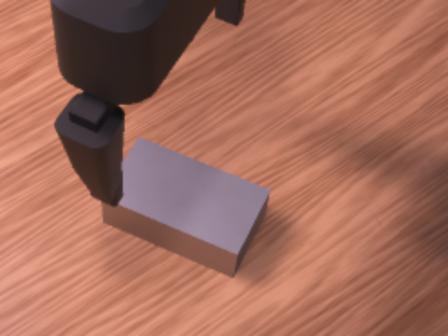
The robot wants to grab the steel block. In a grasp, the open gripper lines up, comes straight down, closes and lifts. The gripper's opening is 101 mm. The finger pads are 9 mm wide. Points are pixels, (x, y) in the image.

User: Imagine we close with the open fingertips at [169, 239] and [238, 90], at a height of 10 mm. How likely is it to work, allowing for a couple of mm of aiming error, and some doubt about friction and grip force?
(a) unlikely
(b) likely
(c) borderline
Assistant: c
